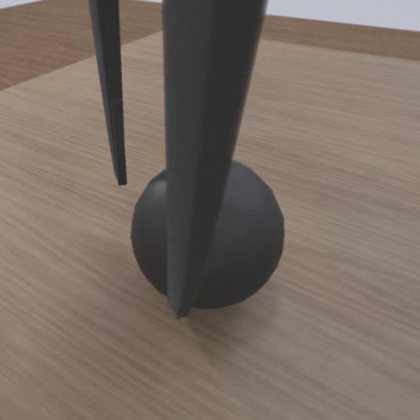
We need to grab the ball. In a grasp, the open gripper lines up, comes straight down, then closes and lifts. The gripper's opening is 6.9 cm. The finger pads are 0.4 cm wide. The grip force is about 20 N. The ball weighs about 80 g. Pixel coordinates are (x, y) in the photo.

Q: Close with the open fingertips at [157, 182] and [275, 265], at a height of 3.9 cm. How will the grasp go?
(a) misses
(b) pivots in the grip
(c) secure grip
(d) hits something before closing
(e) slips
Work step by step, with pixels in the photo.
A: Way in: clear.
The fingers overlap it by 2.4 cm from their tips.
Width at the pads: 5.9 cm
Once gripped, the pads press on it about 10° from head-on.
Weight: about 80 g
Center of mass: [205, 231], 0.0 cm horizontally from the middle of where it's gripped
The pads can hold that.
Answer: c
